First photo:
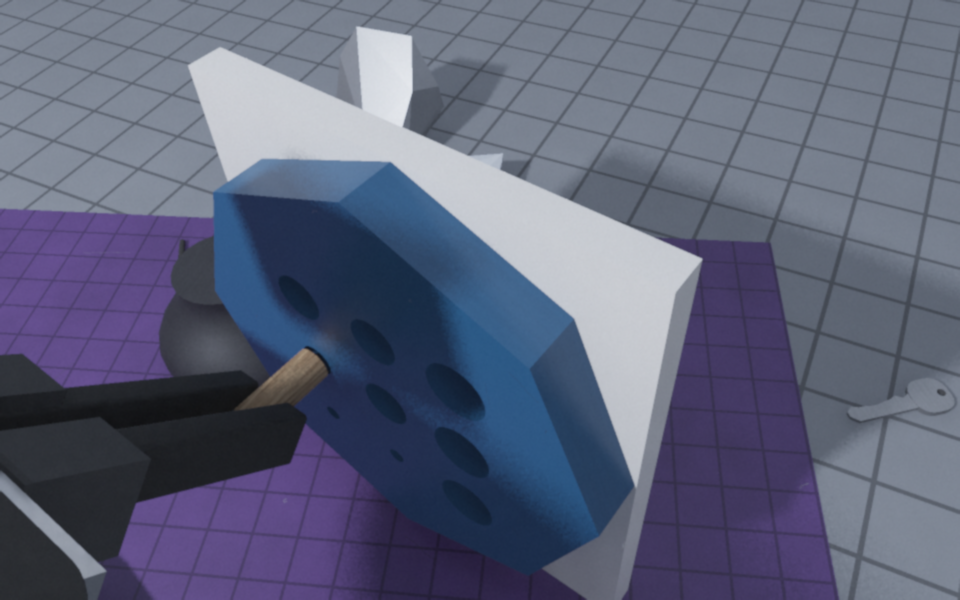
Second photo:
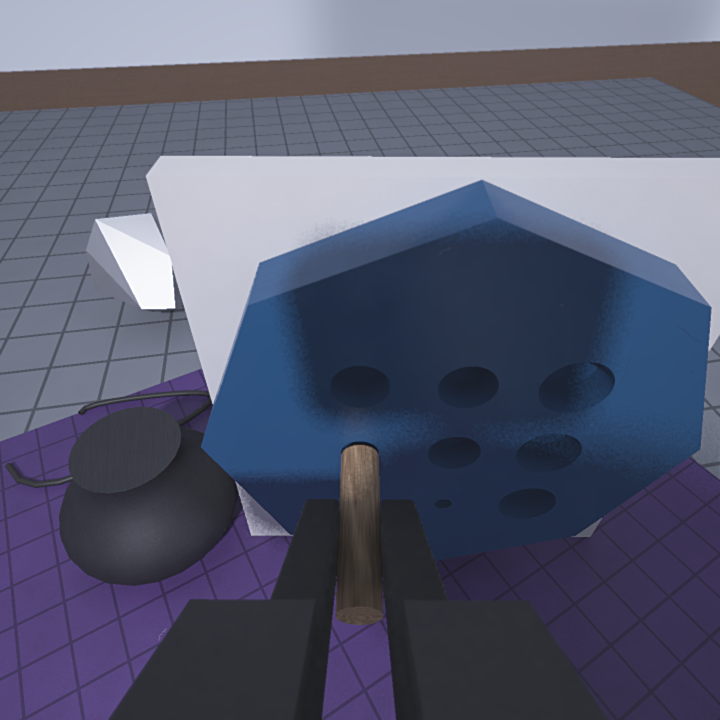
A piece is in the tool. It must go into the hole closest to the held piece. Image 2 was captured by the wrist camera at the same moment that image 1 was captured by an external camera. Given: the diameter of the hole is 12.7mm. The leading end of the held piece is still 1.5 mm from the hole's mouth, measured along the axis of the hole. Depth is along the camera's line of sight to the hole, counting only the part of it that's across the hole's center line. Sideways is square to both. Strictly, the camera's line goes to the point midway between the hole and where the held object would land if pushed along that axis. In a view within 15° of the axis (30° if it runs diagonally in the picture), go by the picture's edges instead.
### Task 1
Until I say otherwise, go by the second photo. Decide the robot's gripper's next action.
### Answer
It's lined up and straight, so push it straight in.
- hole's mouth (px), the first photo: [317, 360]
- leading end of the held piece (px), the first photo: [314, 363]
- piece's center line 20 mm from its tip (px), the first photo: [271, 401]
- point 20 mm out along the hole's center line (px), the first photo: [274, 398]
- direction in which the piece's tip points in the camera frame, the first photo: [0.60, -0.60, 0.52]
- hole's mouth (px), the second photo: [359, 452]
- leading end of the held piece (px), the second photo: [359, 456]
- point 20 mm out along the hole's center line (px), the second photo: [359, 506]
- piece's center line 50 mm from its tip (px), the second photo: [359, 613]
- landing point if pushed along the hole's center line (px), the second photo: [360, 452]
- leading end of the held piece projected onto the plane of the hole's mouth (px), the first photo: [317, 360]
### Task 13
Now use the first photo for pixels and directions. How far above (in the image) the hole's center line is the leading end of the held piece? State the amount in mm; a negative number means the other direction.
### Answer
0
